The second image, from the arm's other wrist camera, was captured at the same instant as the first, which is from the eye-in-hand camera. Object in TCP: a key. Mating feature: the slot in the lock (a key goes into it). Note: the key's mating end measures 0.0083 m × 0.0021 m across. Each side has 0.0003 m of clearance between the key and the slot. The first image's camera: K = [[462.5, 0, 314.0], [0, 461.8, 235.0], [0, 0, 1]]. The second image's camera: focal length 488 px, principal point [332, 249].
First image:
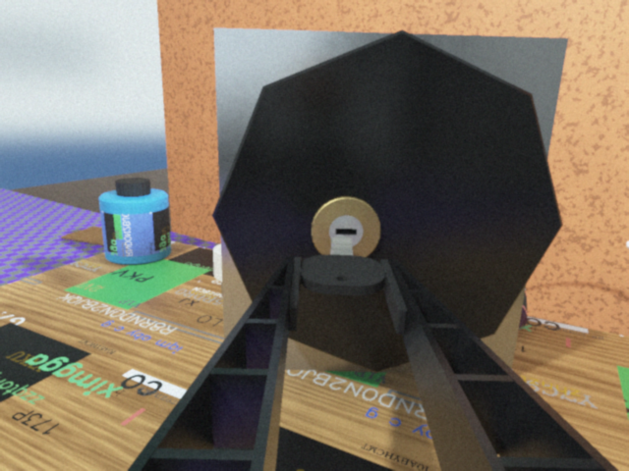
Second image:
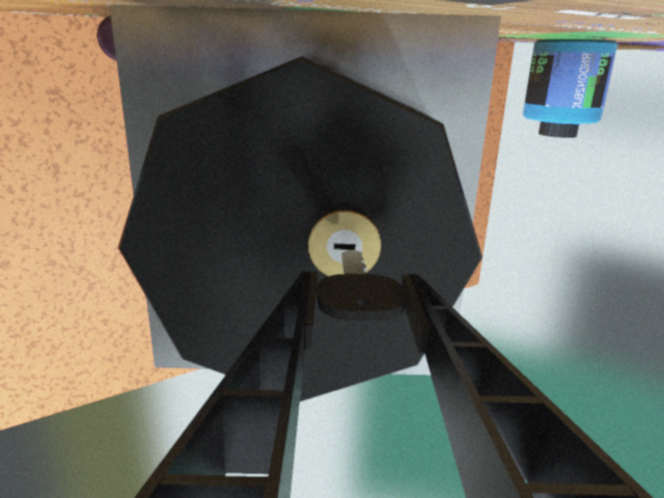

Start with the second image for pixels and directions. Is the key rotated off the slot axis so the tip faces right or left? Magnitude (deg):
Left, 2°
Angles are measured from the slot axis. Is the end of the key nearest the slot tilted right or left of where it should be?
left
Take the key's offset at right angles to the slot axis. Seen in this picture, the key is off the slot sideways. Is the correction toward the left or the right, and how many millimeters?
Toward the left, 2.7 mm
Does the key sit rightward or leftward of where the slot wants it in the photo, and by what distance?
Rightward, 2.7 mm
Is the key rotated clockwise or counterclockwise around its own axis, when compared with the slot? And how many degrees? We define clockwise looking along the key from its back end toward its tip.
0°
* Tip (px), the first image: [340, 238]
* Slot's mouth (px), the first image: [346, 231]
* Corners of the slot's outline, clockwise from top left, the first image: [335, 228], [356, 228], [356, 235], [335, 234]
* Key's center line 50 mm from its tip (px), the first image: [342, 288]
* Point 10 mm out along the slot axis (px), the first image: [347, 238]
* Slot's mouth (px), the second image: [344, 246]
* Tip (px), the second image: [351, 252]
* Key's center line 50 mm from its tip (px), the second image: [364, 313]
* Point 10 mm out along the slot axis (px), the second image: [345, 255]
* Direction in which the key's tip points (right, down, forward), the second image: [-0.03, -0.35, 0.94]
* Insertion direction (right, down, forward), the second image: [0.01, -0.36, 0.93]
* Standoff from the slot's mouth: 7.6 mm
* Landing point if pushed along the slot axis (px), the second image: [351, 245]
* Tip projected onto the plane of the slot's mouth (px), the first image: [339, 232]
